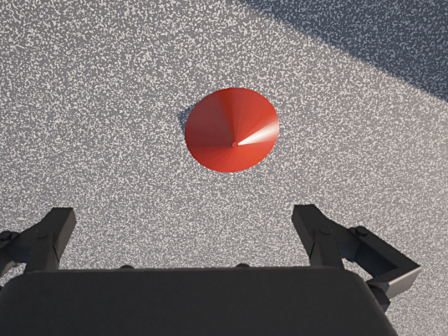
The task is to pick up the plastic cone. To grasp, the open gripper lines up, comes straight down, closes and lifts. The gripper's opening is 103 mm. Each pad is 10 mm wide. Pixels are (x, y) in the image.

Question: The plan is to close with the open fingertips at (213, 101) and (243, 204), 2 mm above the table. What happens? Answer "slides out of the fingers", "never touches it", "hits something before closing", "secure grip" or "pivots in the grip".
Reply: hits something before closing
